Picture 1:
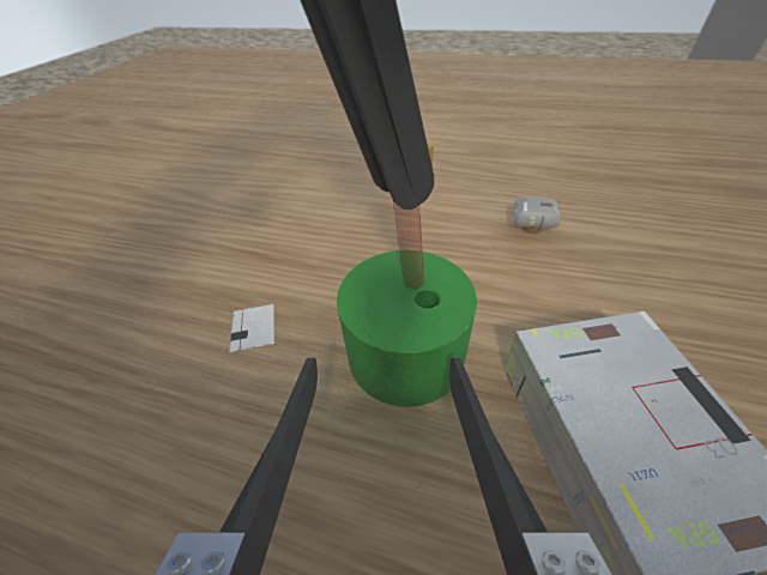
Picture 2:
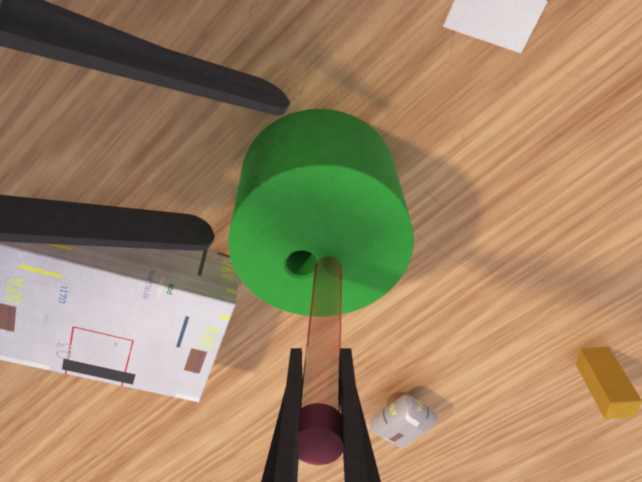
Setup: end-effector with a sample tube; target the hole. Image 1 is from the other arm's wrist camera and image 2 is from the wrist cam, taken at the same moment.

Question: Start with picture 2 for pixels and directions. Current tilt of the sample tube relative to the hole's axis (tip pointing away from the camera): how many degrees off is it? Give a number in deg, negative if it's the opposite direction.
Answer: 8

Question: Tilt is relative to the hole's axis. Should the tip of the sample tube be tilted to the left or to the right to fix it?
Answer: The tip should be tilted to the left.

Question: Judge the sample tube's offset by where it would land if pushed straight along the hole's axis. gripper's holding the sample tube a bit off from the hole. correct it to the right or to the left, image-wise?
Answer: to the left

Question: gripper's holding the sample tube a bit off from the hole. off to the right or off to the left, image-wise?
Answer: to the right
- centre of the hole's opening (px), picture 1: (426,297)
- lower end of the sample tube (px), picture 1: (413,281)
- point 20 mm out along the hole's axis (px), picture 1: (428,273)
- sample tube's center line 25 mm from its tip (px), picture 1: (411,253)
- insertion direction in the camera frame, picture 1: [0.04, 0.70, 0.72]
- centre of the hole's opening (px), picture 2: (301,264)
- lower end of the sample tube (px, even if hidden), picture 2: (328,267)
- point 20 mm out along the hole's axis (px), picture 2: (301,292)
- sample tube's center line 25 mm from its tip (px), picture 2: (326,298)
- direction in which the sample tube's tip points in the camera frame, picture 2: [0.04, -0.46, 0.89]
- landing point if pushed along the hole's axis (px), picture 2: (328,261)
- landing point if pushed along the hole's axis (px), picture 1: (413,286)
